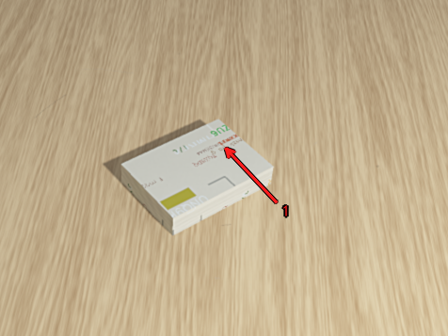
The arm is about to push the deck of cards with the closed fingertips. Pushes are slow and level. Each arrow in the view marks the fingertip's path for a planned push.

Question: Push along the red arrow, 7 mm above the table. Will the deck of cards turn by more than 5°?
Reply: Yes
